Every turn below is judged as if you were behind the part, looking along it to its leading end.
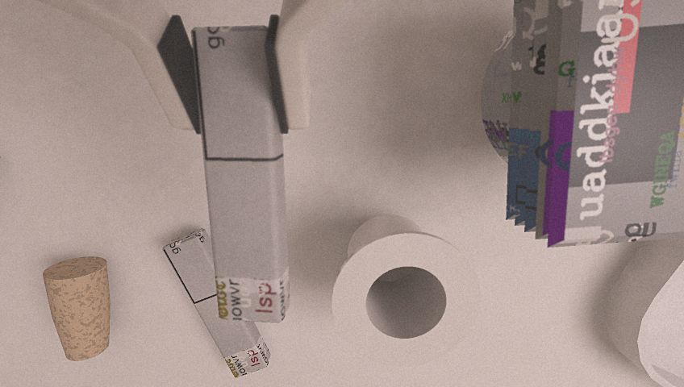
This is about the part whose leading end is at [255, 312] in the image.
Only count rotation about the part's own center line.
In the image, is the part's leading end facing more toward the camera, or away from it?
Away
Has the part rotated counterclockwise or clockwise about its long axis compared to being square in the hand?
Clockwise
